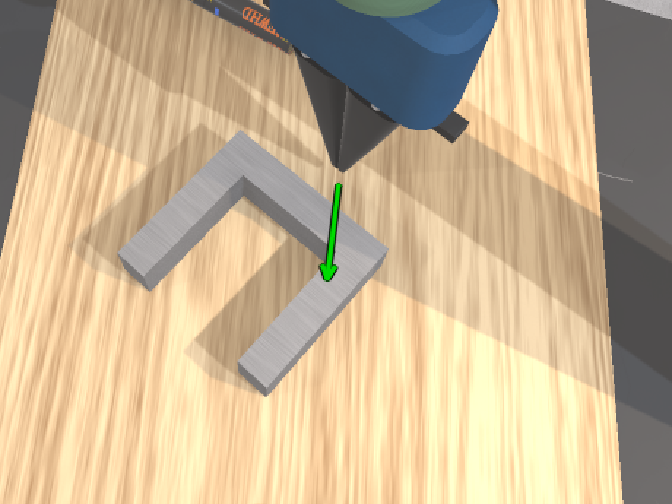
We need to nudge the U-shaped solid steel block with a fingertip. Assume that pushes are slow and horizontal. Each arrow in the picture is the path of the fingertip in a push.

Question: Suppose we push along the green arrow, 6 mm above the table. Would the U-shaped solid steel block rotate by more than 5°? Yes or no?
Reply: Yes
